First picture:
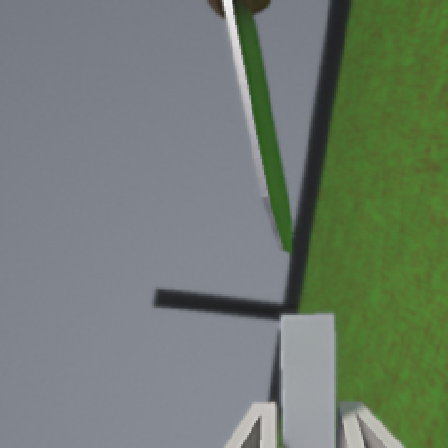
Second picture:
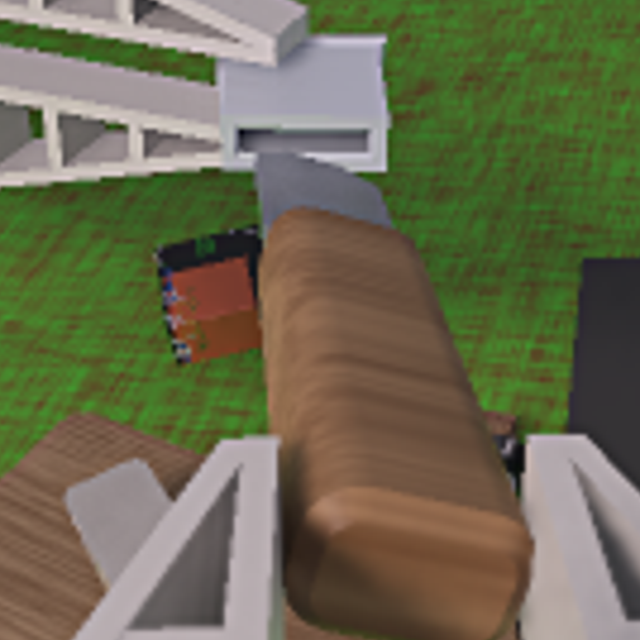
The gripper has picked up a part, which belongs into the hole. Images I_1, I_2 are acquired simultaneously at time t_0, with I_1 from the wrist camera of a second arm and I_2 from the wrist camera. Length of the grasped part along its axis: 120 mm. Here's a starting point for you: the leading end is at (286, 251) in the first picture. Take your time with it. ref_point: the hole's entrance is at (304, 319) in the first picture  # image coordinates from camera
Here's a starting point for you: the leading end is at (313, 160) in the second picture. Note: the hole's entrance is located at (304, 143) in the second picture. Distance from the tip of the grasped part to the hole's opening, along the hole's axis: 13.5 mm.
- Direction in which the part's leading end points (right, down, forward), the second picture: [-0.10, -0.53, 0.84]
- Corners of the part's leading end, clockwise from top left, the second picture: (287, 151), (340, 166), (339, 170), (286, 155)

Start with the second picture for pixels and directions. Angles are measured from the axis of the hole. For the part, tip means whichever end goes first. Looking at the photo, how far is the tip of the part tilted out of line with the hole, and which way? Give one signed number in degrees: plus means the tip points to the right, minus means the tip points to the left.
-3°

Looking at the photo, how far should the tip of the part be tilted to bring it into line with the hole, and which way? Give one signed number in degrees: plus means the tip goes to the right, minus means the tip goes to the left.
3°

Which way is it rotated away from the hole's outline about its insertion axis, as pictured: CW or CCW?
CW

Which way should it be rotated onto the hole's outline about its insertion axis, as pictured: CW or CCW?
CCW
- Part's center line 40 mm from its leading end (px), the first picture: (245, 34)
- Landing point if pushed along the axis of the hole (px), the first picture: (287, 320)
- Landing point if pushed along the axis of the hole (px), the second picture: (311, 124)

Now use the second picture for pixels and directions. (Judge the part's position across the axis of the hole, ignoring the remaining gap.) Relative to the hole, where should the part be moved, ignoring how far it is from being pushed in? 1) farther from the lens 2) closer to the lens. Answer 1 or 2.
1

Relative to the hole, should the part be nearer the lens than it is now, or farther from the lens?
Farther
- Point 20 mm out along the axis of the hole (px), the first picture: (302, 214)

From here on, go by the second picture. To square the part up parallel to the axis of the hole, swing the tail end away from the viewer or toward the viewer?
Away

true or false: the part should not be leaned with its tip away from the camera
true
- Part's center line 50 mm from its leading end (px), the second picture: (340, 273)

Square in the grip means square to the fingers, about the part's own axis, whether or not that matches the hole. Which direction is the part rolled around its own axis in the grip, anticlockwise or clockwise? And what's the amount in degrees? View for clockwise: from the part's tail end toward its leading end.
Clockwise, 17°

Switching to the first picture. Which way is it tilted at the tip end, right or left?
right
